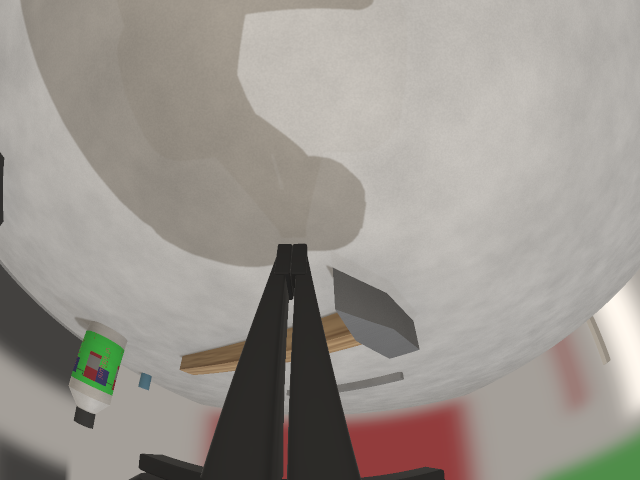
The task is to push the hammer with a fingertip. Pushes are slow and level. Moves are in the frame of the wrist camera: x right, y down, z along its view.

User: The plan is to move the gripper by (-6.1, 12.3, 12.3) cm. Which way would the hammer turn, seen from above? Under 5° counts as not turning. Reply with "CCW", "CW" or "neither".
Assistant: CCW
